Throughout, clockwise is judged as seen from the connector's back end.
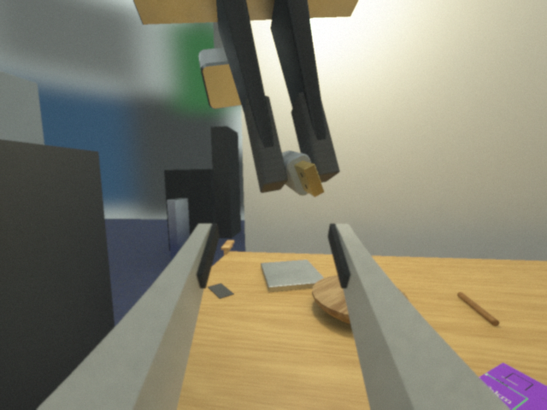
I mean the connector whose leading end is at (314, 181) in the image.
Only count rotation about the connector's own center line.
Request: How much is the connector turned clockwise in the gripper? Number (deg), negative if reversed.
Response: 17
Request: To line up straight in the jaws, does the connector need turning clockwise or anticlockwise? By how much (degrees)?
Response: 17° anticlockwise
